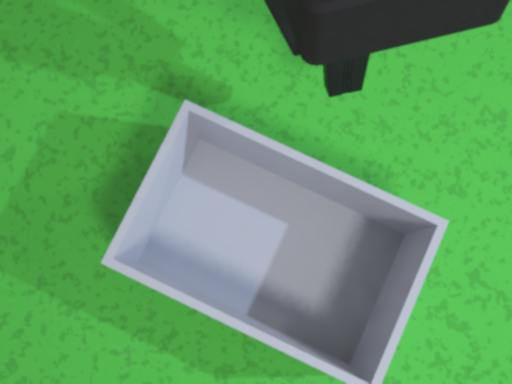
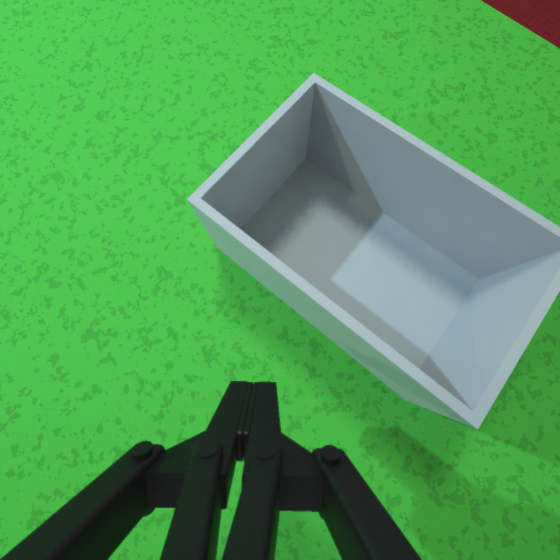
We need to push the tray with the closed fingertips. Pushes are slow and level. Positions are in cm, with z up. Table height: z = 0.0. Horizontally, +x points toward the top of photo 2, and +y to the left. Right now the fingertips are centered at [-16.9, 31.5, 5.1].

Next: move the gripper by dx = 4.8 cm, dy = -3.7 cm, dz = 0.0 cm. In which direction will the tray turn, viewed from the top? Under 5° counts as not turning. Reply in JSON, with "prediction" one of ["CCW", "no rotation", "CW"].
{"prediction": "no rotation"}
